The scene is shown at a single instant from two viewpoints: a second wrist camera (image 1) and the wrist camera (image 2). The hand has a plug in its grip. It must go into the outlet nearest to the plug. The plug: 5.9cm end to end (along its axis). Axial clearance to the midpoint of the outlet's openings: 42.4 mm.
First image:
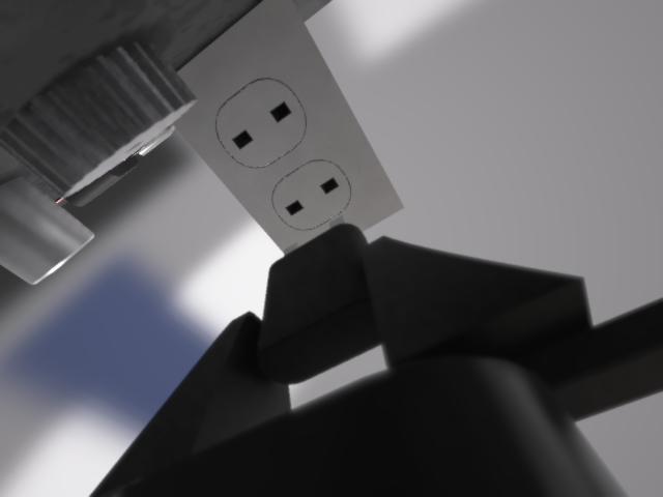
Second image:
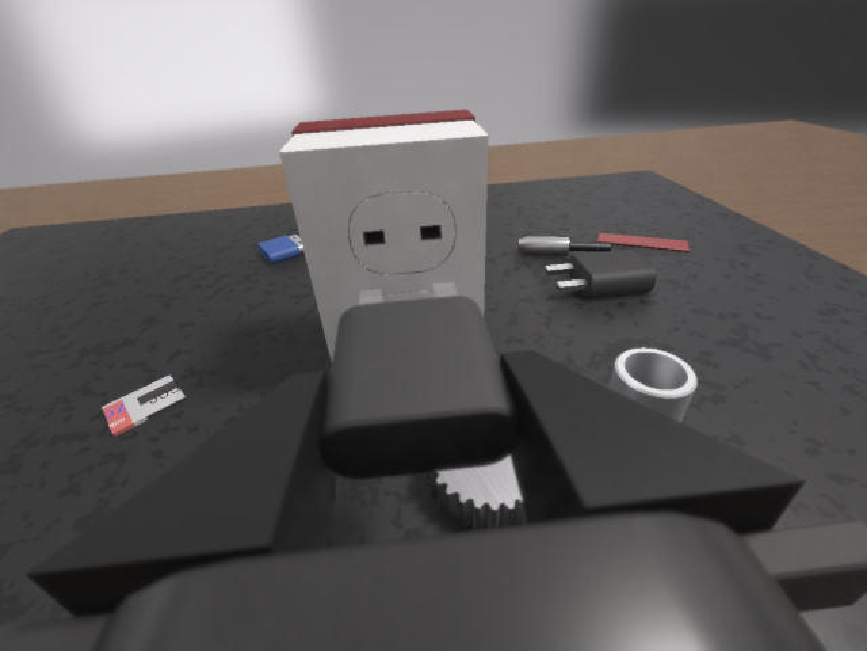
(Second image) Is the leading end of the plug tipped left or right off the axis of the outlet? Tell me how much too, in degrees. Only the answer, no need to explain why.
0°
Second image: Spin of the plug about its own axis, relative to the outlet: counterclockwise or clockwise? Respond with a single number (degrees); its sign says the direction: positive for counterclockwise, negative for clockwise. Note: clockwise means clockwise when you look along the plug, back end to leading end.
0
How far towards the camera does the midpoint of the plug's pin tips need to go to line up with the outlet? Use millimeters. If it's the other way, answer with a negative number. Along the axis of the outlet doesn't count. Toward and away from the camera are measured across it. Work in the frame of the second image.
+0.4
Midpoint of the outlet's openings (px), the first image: [311, 197]
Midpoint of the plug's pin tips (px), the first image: [315, 235]
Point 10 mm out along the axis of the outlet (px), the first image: [312, 204]
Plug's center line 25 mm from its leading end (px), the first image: [318, 270]
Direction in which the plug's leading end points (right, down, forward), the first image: [-0.08, -0.52, 0.85]
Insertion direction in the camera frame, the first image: [-0.08, -0.52, 0.85]
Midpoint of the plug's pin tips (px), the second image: [407, 291]
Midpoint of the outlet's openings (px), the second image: [402, 235]
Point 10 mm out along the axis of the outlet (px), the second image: [403, 246]
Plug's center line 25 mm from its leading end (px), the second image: [412, 341]
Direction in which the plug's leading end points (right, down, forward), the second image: [-0.08, -0.57, 0.81]
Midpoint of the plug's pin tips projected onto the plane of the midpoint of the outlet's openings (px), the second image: [402, 236]
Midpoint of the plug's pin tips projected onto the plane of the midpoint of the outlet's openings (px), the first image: [311, 196]
